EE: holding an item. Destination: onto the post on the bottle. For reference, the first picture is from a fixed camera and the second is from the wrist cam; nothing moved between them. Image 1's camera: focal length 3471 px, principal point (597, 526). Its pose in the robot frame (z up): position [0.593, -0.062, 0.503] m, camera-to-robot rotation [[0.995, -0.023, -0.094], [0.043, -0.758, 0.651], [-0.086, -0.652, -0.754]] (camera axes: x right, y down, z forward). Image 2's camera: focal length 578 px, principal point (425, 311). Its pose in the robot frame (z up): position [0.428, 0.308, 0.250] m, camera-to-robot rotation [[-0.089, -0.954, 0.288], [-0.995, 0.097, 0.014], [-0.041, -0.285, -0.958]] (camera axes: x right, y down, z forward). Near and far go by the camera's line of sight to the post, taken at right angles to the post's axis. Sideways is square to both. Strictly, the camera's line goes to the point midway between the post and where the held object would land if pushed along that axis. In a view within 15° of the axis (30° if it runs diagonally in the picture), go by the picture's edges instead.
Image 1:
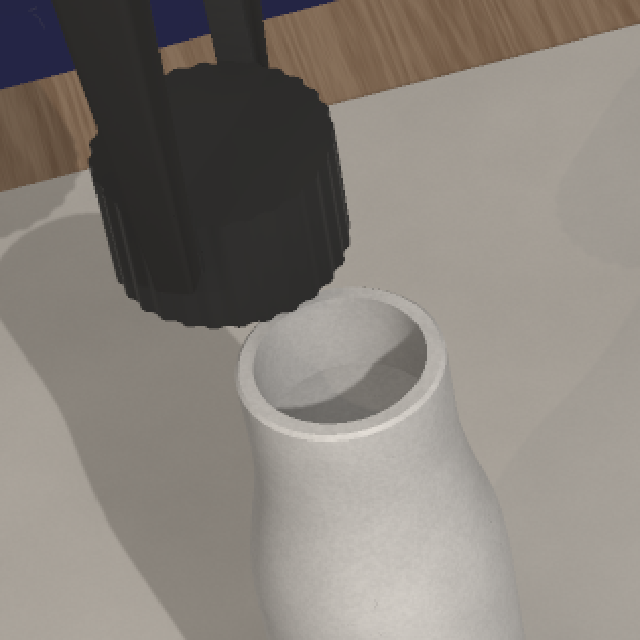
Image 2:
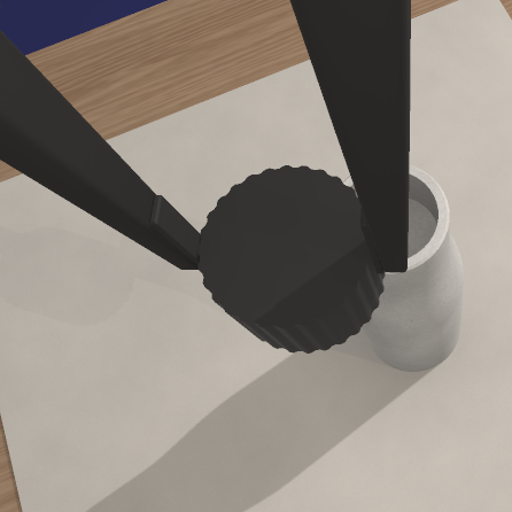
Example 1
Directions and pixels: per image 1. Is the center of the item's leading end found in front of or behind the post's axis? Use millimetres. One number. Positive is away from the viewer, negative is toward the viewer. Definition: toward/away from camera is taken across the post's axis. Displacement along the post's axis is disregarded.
25.1
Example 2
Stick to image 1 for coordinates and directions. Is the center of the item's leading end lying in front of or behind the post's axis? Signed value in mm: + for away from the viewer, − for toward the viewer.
25.1
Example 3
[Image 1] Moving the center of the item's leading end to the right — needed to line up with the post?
Yes
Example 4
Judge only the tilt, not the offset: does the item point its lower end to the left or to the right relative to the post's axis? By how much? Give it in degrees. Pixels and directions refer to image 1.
Left, 1 deg
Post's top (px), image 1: (339, 359)
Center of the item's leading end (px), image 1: (231, 243)
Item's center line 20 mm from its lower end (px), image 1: (213, 153)
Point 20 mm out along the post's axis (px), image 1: (321, 271)
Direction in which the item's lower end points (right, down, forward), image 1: [0.06, 0.66, 0.75]
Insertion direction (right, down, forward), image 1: [0.09, 0.65, 0.75]
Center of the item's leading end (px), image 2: (309, 279)
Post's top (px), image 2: (387, 215)
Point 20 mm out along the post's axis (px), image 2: (379, 178)
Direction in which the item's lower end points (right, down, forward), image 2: [0.05, 0.30, 0.95]
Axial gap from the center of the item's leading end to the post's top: 6.3 mm
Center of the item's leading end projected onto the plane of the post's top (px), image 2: (314, 287)
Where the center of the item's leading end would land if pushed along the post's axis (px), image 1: (238, 270)
